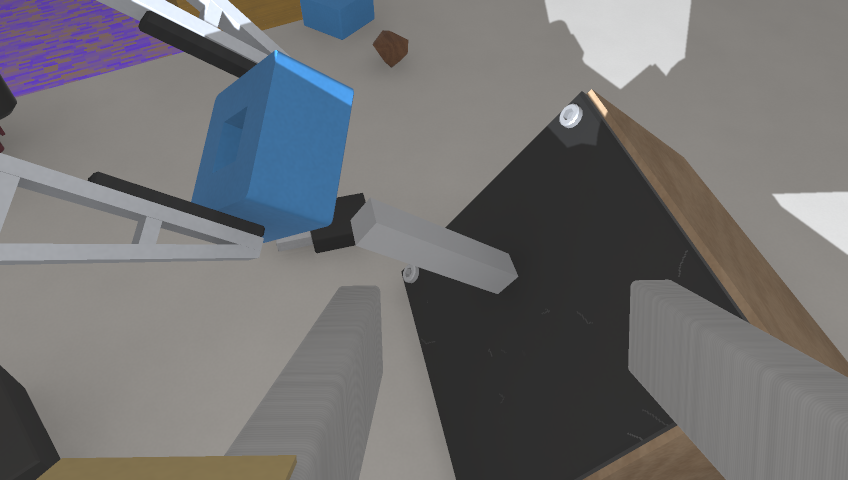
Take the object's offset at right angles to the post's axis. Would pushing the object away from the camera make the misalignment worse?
No
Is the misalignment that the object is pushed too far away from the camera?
No
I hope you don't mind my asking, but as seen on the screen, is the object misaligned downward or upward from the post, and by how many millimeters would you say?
Upward, 5.7 mm
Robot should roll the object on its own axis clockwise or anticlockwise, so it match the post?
anticlockwise
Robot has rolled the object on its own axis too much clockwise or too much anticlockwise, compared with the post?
clockwise
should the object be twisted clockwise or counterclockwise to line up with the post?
counterclockwise
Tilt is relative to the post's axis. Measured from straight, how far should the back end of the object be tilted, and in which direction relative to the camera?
2°, away from the camera
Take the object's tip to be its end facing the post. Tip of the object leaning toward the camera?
No
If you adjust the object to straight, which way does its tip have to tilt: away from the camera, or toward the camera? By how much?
Toward the camera, 2 degrees
